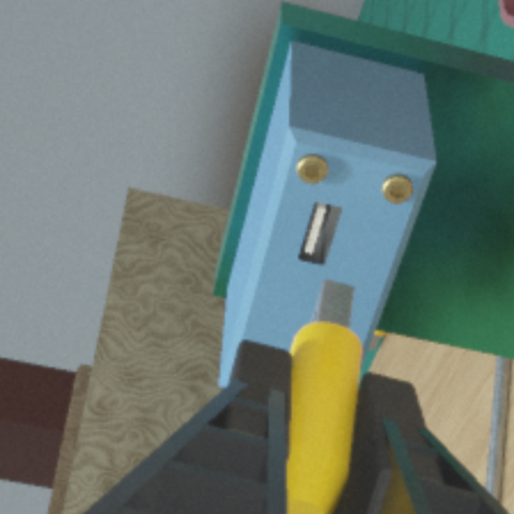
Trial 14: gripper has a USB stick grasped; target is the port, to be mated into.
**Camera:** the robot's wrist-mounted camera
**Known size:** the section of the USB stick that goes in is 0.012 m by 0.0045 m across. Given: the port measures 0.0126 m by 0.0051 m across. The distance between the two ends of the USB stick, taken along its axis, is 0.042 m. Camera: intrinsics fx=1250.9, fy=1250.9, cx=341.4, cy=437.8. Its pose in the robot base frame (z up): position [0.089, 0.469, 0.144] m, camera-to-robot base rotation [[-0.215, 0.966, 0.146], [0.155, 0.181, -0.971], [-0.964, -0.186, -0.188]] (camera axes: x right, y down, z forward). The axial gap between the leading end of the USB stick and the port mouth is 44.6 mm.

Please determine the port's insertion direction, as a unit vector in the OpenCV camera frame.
[-0.02, -0.67, 0.75]
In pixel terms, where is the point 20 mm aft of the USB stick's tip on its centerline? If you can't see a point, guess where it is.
(314, 405)
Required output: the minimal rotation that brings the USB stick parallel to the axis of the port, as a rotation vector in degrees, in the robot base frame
[-5, 3, 3]
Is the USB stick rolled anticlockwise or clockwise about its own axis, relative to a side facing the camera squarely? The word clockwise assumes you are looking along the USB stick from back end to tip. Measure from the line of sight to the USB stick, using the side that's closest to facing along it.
Clockwise
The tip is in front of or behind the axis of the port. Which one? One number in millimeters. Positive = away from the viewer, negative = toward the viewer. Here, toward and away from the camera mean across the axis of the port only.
-15
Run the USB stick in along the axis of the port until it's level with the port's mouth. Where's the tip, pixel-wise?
(326, 158)
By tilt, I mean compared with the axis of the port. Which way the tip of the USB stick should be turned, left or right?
It should be turned to the left.
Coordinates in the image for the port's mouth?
(319, 234)
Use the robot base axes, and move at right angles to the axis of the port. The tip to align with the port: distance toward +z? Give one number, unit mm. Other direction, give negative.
-3
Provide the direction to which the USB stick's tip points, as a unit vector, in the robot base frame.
[-0.57, -0.82, -0.09]
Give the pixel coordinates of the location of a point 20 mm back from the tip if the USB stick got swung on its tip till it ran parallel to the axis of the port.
(330, 404)
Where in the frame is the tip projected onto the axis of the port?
(320, 394)
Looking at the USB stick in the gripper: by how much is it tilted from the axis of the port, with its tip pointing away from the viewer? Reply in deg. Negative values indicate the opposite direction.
-1.1
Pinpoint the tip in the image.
(328, 314)
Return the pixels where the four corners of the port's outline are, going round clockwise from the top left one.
(314, 201), (343, 207), (324, 266), (297, 260)
